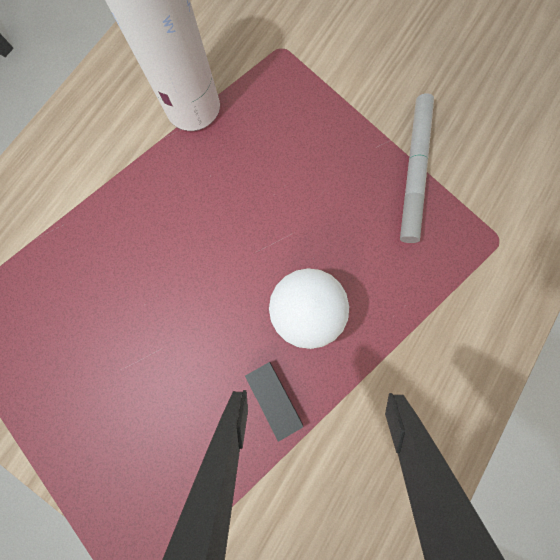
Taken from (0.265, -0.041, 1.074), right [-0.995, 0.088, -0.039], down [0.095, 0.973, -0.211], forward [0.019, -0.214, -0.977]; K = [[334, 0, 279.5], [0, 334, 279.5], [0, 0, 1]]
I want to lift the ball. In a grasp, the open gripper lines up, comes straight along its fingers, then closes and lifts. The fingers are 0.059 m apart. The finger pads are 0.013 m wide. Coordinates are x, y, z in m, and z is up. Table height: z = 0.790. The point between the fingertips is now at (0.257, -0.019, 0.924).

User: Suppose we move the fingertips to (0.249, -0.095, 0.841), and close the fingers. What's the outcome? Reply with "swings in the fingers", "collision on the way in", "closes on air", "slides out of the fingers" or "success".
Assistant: slides out of the fingers

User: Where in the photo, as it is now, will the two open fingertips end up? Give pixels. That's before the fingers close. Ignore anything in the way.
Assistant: (267, 272) and (350, 273)

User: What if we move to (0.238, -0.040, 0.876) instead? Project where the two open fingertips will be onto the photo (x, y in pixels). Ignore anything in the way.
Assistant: (288, 347) and (391, 349)

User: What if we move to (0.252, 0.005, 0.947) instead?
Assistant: (257, 483) and (430, 488)
